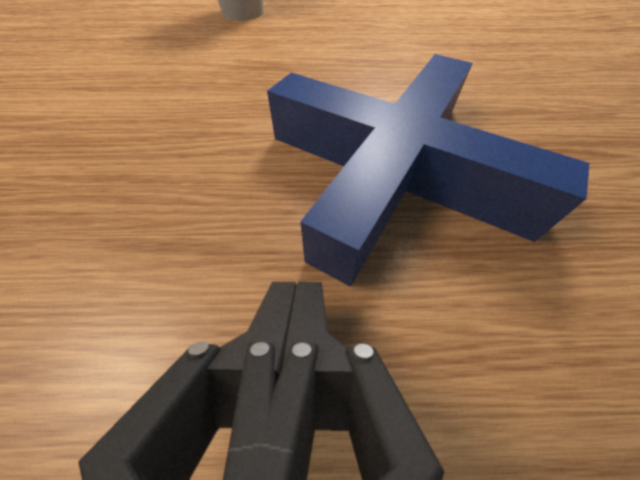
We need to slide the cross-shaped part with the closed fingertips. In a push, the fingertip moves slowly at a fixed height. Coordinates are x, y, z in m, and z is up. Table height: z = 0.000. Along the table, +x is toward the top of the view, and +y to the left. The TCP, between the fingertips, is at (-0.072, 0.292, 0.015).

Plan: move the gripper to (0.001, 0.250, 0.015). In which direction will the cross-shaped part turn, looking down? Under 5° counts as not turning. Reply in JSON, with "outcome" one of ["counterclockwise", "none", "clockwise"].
{"outcome": "none"}

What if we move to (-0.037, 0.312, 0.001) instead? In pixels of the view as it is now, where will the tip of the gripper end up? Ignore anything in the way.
(262, 247)
